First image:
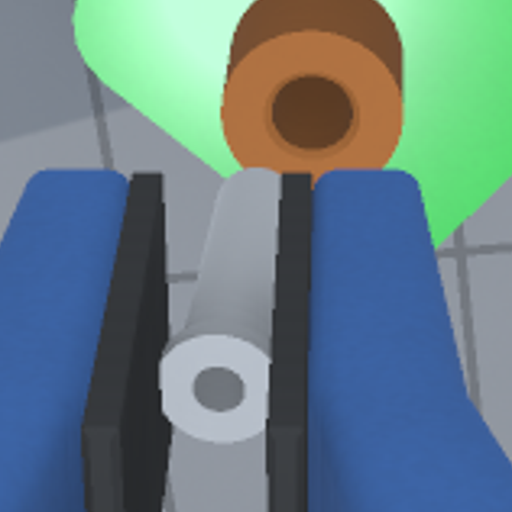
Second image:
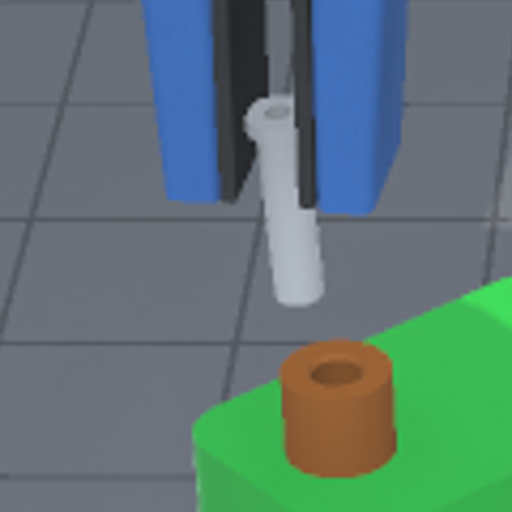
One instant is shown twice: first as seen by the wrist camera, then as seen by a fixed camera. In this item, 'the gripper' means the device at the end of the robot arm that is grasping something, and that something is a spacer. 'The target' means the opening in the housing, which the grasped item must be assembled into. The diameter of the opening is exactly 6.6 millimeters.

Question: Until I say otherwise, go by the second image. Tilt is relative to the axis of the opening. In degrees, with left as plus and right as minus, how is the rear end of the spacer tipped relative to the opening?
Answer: +3°

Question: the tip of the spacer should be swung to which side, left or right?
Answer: left

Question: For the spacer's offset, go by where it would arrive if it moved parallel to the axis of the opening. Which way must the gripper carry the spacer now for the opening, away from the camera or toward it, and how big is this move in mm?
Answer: Away from the camera, 0.9 mm.
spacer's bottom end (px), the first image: [257, 204]
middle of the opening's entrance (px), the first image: [311, 116]
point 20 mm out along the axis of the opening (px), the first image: [303, 224]
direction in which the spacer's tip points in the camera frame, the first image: [0.06, -0.50, 0.86]
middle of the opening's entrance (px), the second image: [336, 369]
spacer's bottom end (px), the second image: [299, 292]
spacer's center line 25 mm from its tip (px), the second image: [279, 125]
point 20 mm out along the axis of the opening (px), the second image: [328, 237]
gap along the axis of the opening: 12.7 mm
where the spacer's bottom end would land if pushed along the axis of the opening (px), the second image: [305, 375]
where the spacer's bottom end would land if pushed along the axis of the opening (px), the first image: [266, 136]

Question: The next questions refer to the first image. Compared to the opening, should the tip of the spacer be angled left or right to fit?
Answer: Left.

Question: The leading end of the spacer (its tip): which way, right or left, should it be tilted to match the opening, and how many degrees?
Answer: Left, 2°

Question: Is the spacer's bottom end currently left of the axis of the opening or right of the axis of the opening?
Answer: left

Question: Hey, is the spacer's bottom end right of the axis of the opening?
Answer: no
